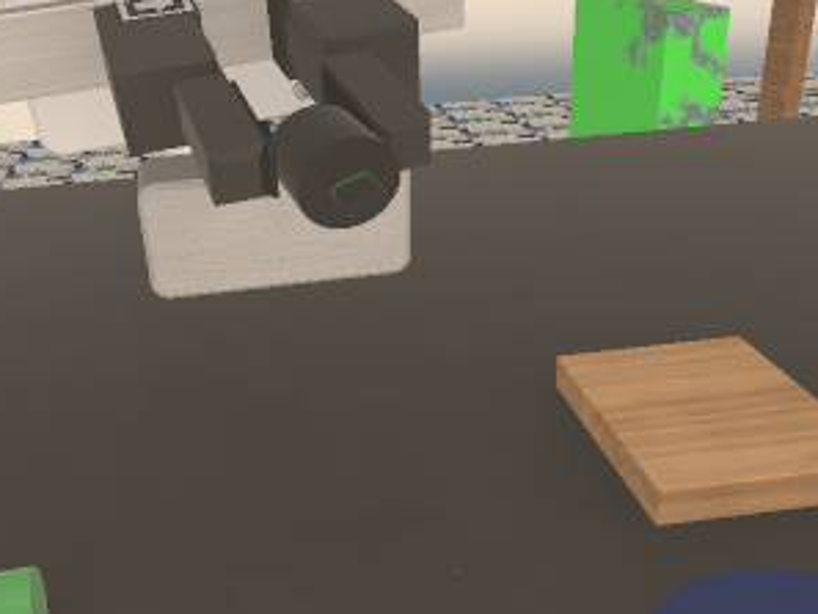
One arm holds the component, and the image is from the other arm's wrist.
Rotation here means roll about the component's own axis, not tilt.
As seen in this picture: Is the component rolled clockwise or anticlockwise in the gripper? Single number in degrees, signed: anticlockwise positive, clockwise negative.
+12
